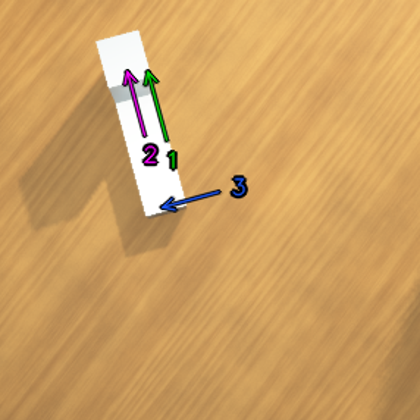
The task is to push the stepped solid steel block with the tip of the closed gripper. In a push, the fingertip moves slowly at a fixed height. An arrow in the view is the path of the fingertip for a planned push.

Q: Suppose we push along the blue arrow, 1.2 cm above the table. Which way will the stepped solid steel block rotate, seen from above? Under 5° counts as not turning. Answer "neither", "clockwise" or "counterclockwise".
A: clockwise
